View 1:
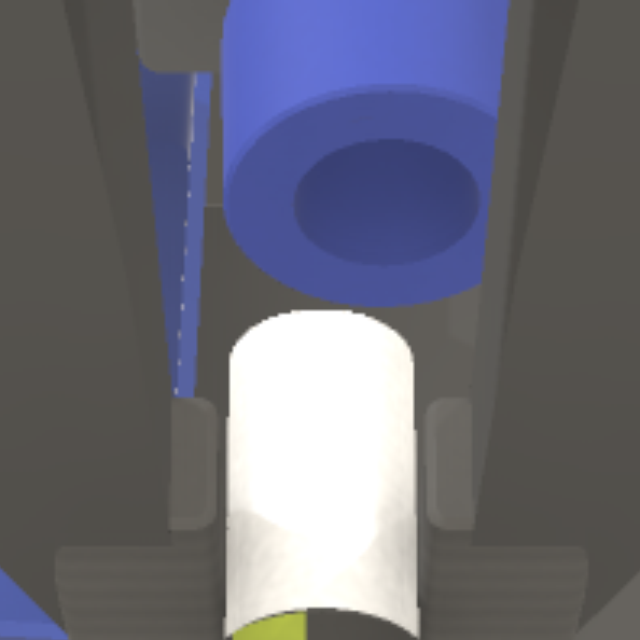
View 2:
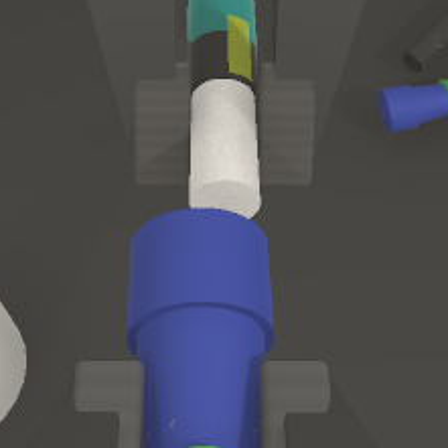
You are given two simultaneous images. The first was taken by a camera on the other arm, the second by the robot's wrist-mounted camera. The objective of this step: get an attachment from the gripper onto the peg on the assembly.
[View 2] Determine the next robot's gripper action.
Tilt the attachment's back end 3° closer to the camera, pivoting on its leading end. Shift the attachment 3.8 mm right and 3.3 mm farther from the camera. Then slide it straight on.
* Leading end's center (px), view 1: (386, 204)
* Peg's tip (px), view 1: (321, 365)
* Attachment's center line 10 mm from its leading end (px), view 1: (381, 79)
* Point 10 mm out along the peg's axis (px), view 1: (321, 229)
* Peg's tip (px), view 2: (225, 203)
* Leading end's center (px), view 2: (199, 245)
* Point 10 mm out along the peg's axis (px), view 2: (226, 263)
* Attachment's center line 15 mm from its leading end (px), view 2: (200, 354)
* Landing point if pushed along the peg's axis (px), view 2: (199, 189)
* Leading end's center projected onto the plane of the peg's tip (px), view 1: (388, 332)
